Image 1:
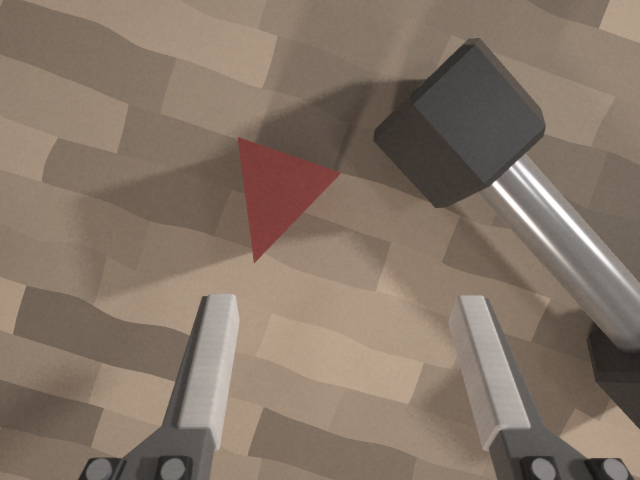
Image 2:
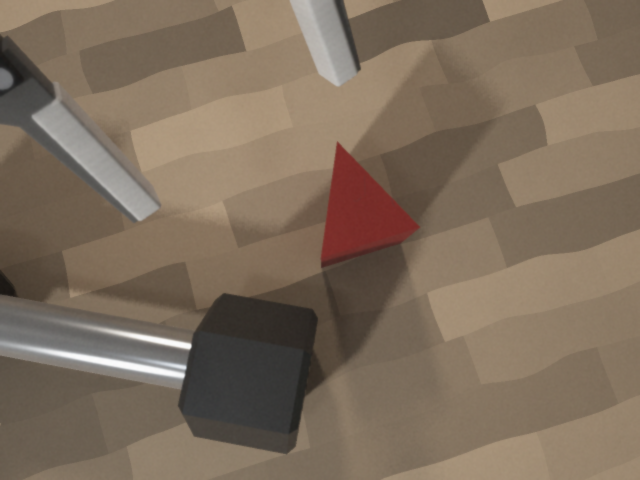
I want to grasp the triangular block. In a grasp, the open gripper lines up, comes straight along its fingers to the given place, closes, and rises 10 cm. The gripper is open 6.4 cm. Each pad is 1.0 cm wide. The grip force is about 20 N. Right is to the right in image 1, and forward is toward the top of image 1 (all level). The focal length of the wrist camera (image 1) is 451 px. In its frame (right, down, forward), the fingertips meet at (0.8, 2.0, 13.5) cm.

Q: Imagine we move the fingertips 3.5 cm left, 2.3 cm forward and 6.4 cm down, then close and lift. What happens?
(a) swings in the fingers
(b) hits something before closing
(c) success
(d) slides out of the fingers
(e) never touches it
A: c

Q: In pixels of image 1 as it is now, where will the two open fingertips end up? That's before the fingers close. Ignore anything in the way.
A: (180, 216) and (328, 217)

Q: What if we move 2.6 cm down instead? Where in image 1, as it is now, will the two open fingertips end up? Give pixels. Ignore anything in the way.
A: (250, 288) and (429, 289)
